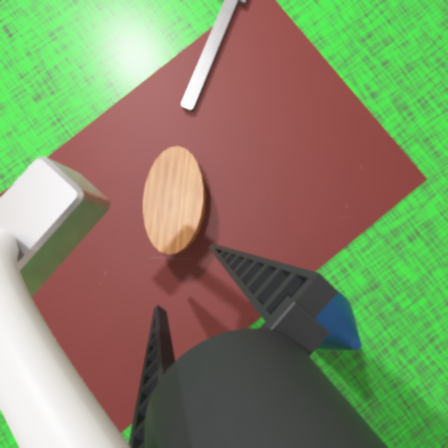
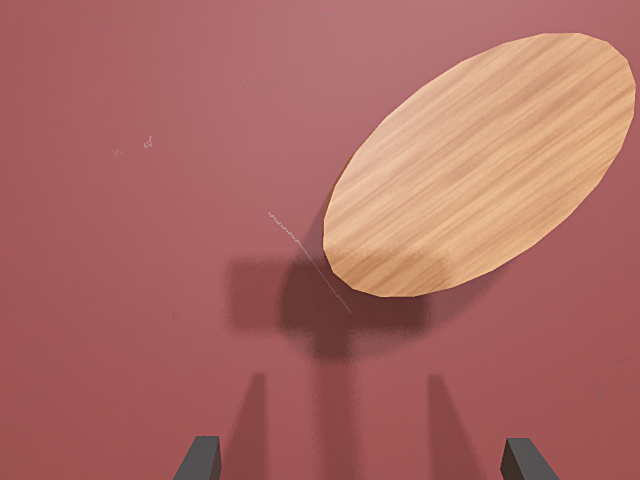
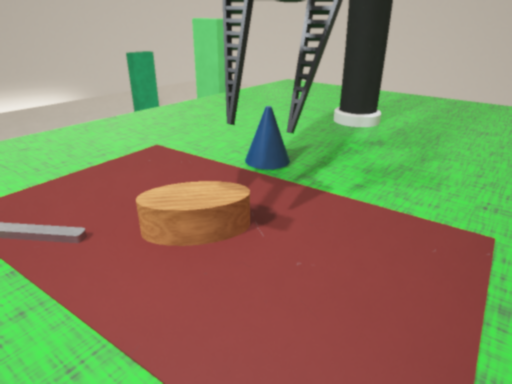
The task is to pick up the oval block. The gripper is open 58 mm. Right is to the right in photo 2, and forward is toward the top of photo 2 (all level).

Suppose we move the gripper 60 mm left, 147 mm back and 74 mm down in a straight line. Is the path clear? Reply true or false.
true
